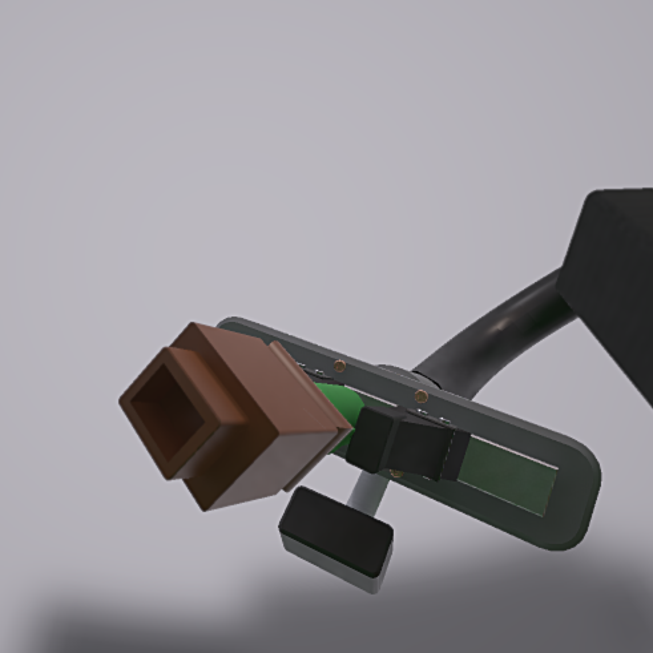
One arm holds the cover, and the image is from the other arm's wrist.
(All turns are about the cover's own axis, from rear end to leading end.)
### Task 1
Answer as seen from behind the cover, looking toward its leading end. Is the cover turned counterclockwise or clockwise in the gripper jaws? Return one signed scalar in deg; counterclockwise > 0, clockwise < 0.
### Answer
26

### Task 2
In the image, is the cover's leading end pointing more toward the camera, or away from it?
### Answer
Toward

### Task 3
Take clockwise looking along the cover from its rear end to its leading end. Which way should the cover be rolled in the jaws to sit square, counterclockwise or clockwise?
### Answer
Clockwise

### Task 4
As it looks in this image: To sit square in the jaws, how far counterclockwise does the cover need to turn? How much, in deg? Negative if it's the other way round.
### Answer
26
